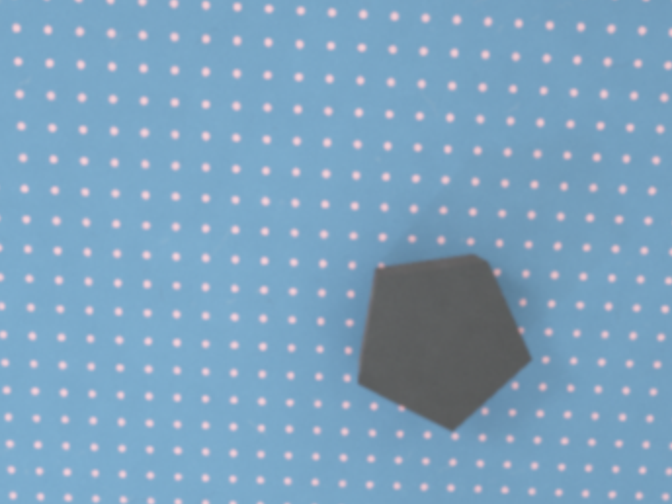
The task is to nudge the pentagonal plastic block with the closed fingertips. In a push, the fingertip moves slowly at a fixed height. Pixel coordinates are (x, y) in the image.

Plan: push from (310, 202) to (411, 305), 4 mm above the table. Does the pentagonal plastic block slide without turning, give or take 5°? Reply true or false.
true
